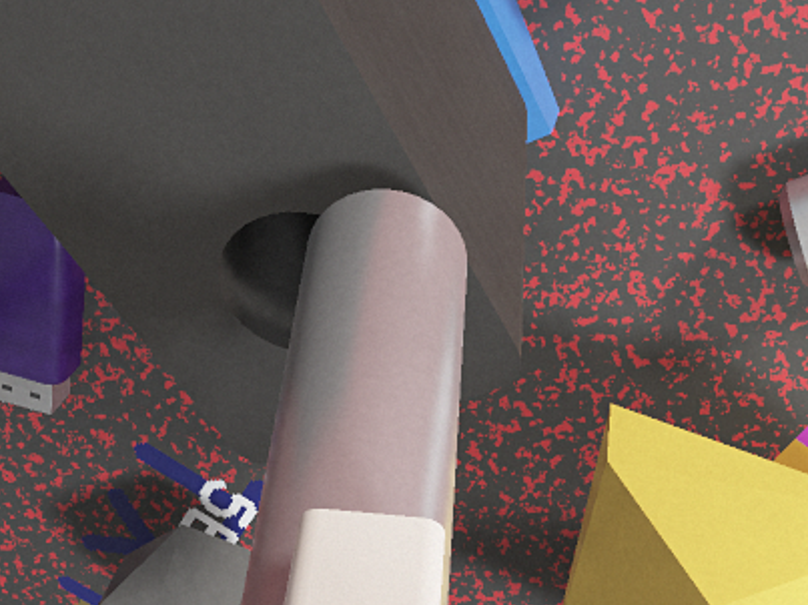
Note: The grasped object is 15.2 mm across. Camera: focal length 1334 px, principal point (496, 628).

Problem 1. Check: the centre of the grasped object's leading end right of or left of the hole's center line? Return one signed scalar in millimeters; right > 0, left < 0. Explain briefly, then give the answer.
Tip at (388, 250), hole at (304, 285)
Gap along the axis ≈ 4.1 mm
Pushed straight in, it lands at (391, 225)
Its miss has a component of 76.9 px right
Scale that way ≈ 10.16 px/mm
Offset = 76.9 / 10.16 = 7.6 mm
So: 7.6
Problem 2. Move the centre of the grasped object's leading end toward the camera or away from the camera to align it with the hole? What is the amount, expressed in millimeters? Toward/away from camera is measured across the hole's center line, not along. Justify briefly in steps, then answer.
Tip at (388, 250), hole at (304, 285)
Gap along the axis ≈ 4.1 mm
Pushed straight in, it lands at (391, 225)
Its miss has a component of 76.3 px toward the camera
Scale that way ≈ 8.32 px/mm
Offset = 76.3 / 8.32 = 9.2 mm
So: Away, 9.2 mm
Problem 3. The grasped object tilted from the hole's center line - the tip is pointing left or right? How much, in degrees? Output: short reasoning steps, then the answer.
Tip at (388, 250)
30 mm back along its center line: (362, 471)
If it were straight, that would be at (359, 472)
The difference has a component of 2.1 px right
At about 12.35 px/mm, that's 2.1 / 12.35 = 0.2 mm
Its back end leans asin(0.2 / 30) = 0° that way
So: 0°
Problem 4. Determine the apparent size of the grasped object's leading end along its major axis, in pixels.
129 px
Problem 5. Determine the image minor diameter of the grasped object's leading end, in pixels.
107 px
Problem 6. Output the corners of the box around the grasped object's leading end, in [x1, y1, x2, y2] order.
[324, 194, 452, 303]
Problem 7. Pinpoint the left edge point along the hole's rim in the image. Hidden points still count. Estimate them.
(218, 268)
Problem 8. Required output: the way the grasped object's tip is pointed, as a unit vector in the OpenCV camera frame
[0.02, -0.78, 0.63]
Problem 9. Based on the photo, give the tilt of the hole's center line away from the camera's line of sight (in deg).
38°
